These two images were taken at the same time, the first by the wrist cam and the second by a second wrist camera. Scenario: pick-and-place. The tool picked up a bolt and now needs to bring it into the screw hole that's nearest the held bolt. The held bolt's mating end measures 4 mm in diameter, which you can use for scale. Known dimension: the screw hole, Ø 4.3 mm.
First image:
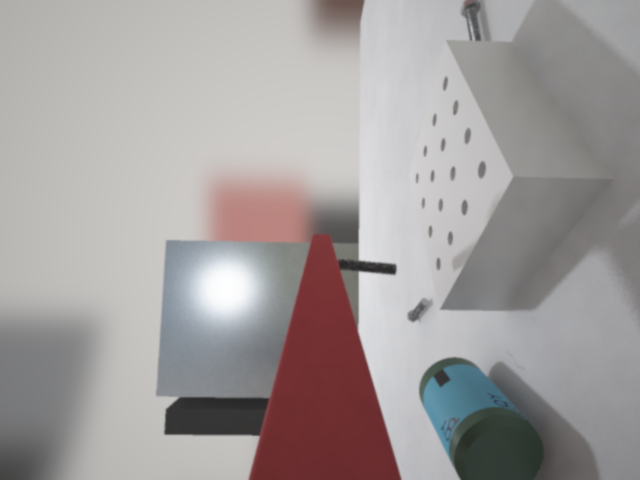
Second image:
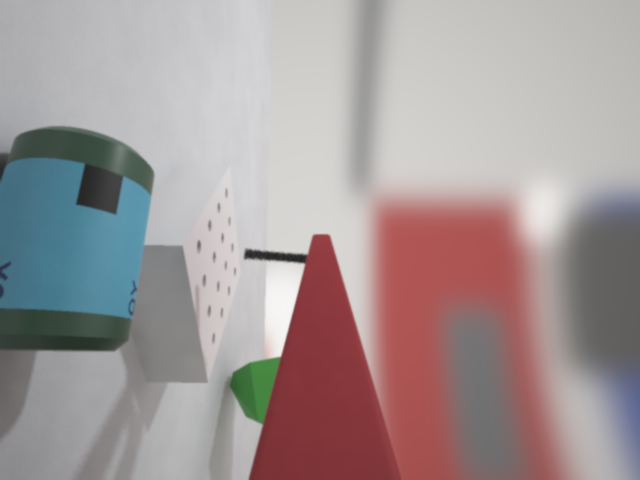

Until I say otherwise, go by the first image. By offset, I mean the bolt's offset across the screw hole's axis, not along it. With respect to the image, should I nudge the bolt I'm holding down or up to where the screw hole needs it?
up

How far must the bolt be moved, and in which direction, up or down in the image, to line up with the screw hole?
2.0 mm up

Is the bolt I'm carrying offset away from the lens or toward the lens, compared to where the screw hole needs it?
It's offset toward the lens.

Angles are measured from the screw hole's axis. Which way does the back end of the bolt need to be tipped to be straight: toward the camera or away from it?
The back end needs to be tipped away from the camera.

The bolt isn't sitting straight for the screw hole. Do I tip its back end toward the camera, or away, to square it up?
Away

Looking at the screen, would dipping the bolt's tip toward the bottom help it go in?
No
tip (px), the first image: (395, 269)
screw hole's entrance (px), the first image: (438, 264)
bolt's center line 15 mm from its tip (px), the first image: (349, 265)
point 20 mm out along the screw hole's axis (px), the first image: (377, 263)
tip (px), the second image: (244, 253)
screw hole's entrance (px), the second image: (198, 246)
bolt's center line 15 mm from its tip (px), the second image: (293, 257)
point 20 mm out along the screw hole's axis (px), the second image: (263, 247)
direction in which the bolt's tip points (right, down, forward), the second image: [-0.99, -0.09, -0.10]
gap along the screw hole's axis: 14.5 mm
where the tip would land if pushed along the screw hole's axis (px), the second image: (196, 252)
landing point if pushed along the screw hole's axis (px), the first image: (440, 270)
